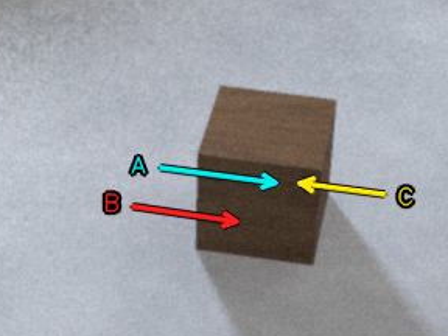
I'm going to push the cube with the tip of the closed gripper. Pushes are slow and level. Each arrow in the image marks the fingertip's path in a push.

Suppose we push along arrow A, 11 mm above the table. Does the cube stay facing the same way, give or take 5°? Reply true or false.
false
